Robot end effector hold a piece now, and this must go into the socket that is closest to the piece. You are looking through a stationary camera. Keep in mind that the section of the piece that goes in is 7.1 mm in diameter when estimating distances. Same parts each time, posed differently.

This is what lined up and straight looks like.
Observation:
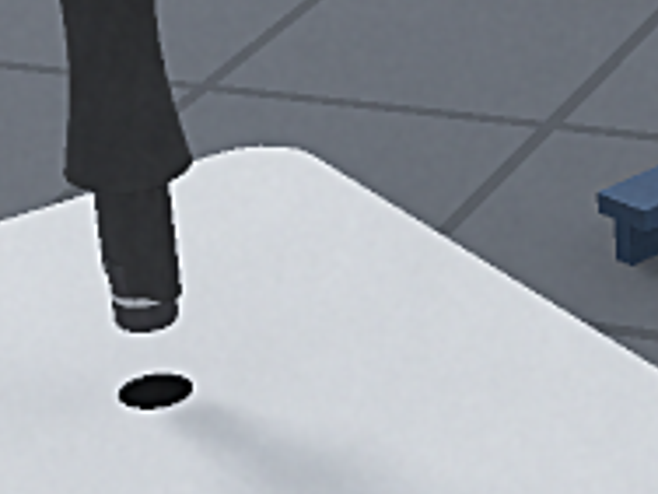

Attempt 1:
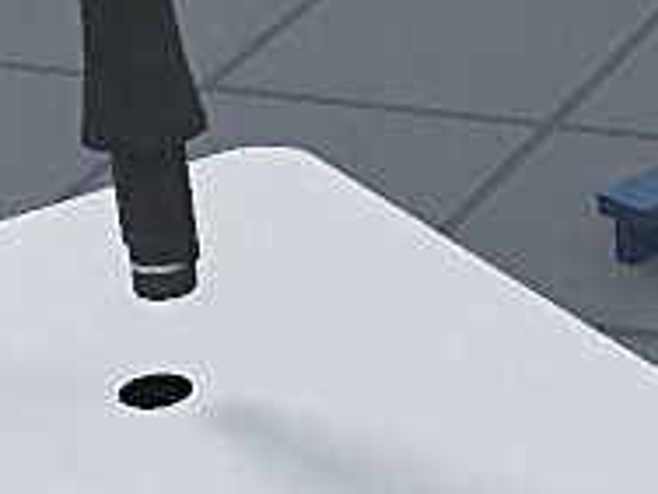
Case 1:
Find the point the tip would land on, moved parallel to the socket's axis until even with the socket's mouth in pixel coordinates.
(177, 384)
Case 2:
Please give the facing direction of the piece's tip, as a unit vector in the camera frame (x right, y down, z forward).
[0.13, 0.95, 0.28]

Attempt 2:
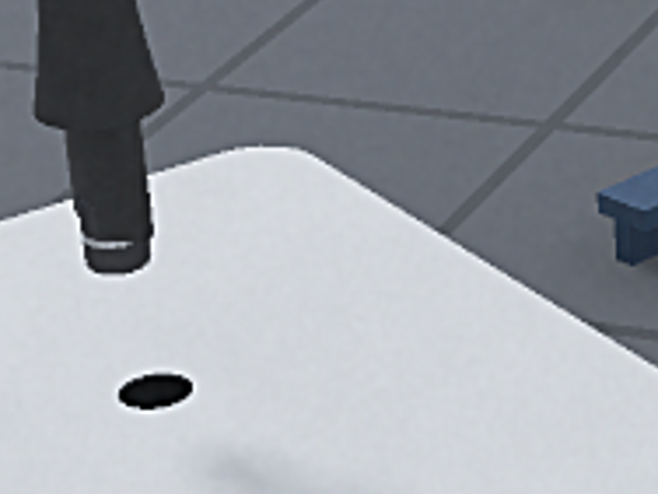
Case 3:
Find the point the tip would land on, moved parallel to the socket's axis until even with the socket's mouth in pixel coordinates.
(137, 411)
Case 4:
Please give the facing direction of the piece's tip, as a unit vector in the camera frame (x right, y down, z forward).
[0.10, 0.93, 0.36]

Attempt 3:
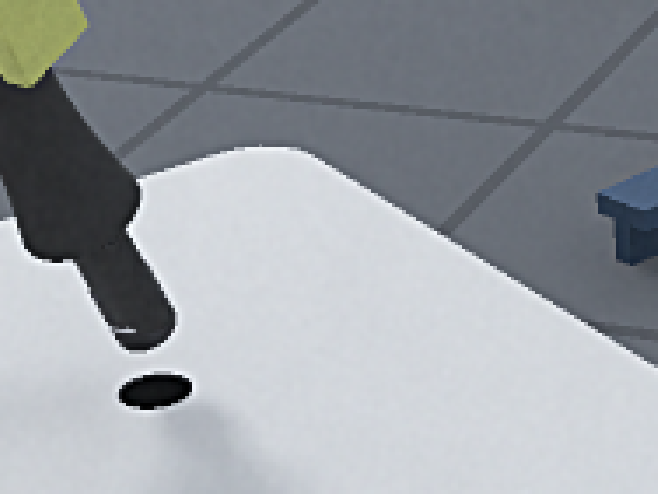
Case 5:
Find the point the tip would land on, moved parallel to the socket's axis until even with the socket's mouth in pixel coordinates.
(155, 390)
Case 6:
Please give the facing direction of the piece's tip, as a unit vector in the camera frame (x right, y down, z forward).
[0.38, 0.72, 0.58]

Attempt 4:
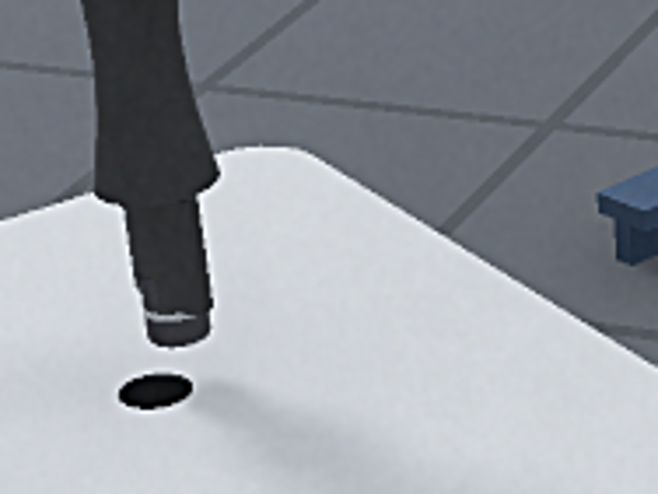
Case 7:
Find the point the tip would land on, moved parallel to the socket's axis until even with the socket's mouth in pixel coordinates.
(185, 380)
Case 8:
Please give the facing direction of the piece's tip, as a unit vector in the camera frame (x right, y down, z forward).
[0.14, 0.94, 0.32]

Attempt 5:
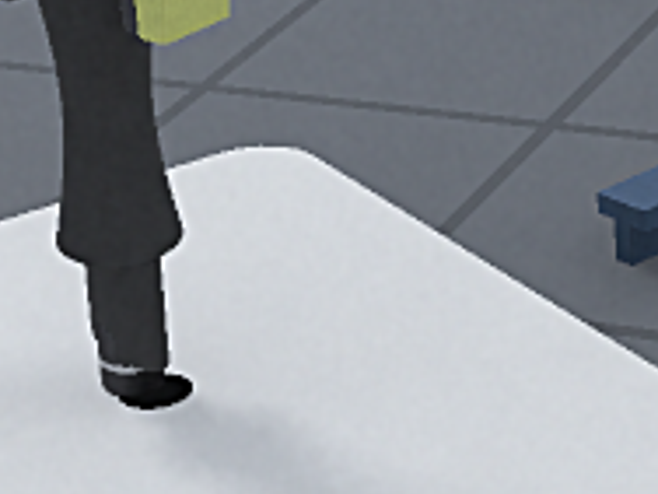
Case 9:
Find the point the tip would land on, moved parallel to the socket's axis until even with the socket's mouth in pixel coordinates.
(133, 384)
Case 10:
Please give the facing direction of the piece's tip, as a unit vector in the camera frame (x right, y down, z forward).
[0.07, 0.91, 0.41]

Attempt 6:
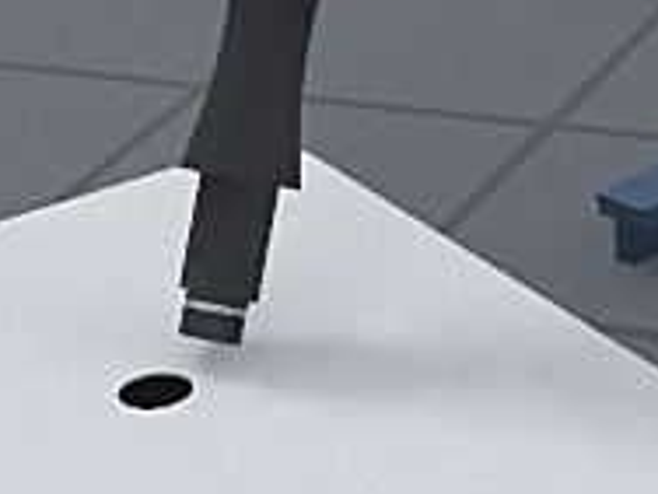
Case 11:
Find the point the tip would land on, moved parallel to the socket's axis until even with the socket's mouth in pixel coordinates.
(211, 357)
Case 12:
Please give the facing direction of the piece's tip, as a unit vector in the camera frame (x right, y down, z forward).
[-0.19, 0.98, -0.06]

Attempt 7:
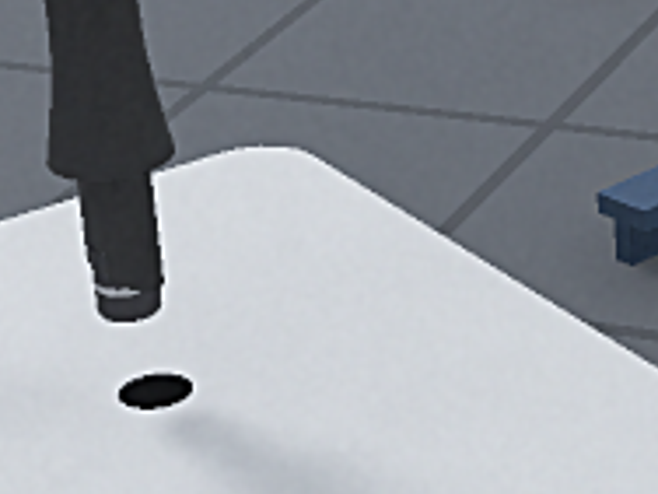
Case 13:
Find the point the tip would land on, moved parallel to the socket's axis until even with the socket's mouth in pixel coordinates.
(140, 394)
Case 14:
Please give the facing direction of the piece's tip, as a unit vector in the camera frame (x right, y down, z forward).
[0.10, 0.93, 0.36]
